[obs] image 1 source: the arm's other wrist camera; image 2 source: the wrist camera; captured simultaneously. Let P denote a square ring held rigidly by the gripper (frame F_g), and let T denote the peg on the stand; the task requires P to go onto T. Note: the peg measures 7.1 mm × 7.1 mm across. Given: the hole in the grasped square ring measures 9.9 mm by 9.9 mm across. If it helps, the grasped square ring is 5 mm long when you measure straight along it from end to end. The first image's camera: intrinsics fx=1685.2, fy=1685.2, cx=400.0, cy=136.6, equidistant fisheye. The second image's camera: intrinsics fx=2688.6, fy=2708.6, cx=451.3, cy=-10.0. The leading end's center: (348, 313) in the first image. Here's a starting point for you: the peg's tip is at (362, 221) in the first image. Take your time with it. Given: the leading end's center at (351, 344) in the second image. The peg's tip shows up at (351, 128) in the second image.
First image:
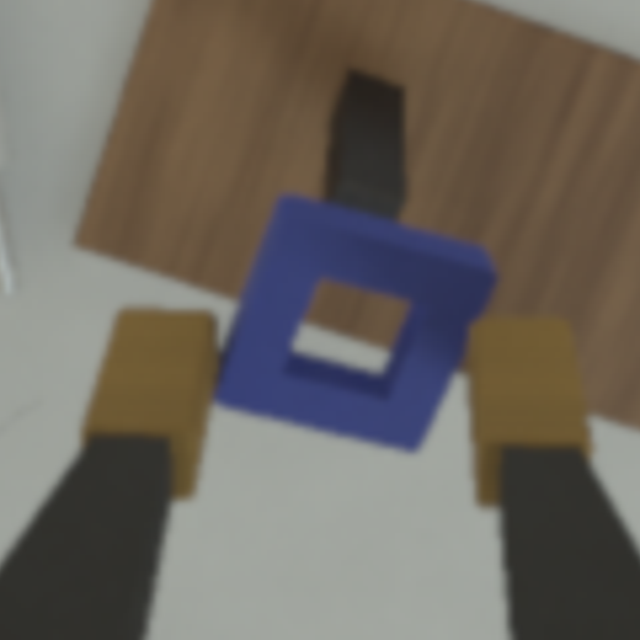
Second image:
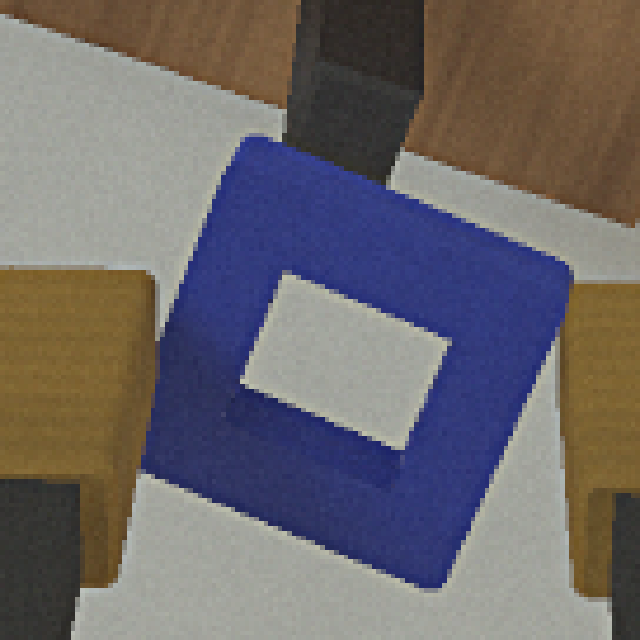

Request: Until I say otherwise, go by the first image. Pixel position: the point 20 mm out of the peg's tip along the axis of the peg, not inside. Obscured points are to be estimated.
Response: (358, 313)

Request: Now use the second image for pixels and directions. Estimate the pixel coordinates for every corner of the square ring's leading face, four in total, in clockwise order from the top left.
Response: (247, 126), (579, 265), (451, 553), (133, 420)

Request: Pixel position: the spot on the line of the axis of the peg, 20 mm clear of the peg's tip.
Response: (340, 276)

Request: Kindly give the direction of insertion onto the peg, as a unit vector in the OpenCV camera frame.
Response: [0.00, -0.37, 0.93]

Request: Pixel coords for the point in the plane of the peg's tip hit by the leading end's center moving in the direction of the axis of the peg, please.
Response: (363, 158)

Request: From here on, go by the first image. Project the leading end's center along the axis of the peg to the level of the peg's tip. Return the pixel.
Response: (354, 203)

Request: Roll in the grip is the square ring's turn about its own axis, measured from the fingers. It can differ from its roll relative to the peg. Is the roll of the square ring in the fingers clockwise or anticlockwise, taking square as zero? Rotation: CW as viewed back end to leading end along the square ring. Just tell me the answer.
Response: Clockwise

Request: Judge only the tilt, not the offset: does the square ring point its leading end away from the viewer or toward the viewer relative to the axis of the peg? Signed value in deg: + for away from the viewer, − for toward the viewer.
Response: -2

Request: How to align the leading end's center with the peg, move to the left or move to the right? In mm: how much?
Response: Right, 0.8 mm

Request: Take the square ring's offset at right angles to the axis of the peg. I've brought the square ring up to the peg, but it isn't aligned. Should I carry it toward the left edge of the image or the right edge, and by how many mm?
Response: The right edge, 0.8 mm

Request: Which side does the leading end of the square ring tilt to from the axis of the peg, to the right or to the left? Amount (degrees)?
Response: Left, 8°

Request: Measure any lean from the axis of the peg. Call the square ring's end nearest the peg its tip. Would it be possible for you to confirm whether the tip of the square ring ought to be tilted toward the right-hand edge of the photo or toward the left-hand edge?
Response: It ought to be tilted toward the right-hand edge.

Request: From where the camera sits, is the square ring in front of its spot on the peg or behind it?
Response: in front

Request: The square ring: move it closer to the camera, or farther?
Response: Farther

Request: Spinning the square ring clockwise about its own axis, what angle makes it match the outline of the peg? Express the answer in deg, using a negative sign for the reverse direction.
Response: 0

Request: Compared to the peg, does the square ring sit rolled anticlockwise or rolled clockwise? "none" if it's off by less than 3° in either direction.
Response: none
